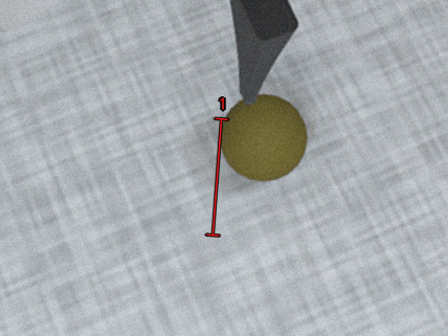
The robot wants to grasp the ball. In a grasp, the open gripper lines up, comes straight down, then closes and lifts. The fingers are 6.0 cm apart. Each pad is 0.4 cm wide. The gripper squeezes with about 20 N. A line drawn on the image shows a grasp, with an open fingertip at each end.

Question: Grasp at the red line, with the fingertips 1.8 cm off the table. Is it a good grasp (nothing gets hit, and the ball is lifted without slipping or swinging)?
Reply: No.
